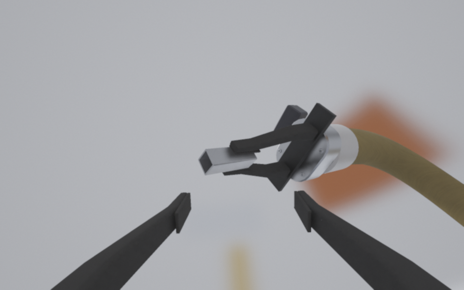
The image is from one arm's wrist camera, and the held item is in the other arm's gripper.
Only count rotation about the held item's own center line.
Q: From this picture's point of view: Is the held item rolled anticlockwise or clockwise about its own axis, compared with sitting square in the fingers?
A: clockwise

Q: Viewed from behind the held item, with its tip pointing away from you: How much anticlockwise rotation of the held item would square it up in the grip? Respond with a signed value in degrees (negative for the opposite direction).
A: -14
